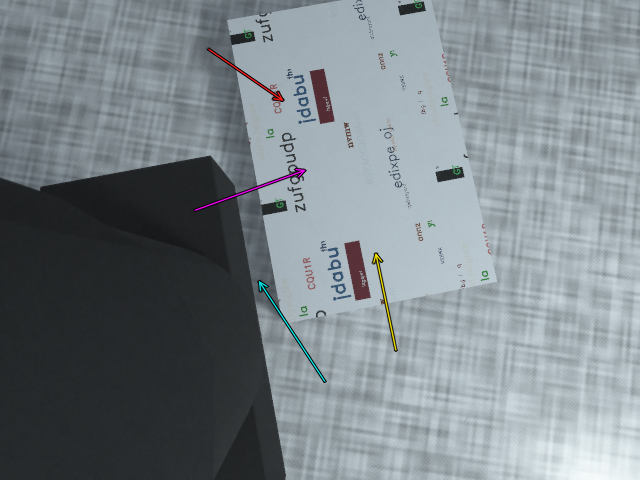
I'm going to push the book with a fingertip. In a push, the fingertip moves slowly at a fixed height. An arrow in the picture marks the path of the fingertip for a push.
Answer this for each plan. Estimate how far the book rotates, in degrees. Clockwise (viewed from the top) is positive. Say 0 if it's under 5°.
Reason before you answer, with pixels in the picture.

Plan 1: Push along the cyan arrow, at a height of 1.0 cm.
Center of mass: (356, 152)
Path: (324, 381) to (259, 282)
Looking along the push, its line passes 10.5 cm left of the center of mass.
Pushing on the left turns it clockwise.
Answer: 12
